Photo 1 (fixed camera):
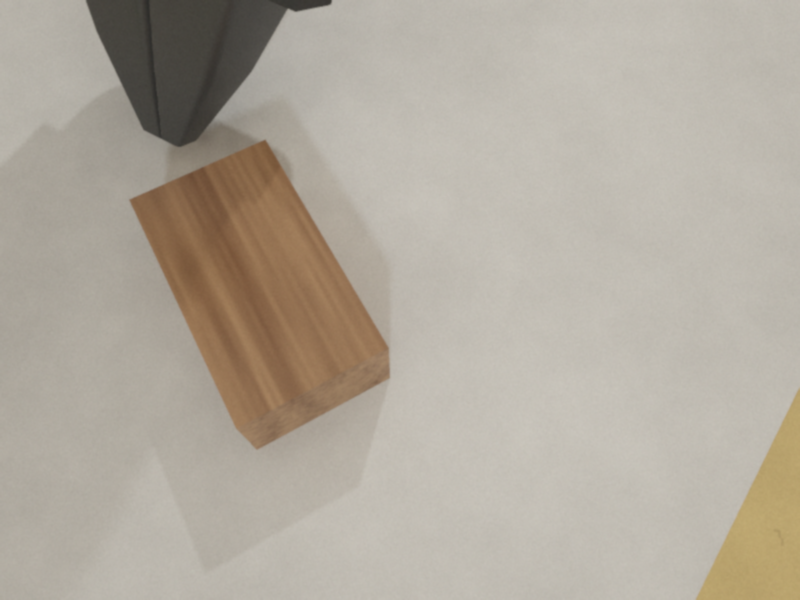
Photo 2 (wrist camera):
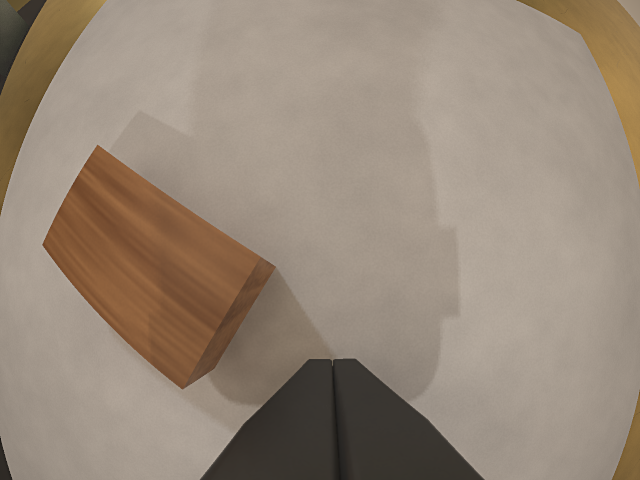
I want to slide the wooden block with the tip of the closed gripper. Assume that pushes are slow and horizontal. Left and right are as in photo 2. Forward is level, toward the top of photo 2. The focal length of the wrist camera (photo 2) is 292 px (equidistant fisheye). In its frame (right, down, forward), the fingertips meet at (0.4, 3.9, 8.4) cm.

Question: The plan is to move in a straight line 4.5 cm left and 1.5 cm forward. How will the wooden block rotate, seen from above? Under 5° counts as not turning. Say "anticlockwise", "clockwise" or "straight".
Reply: clockwise
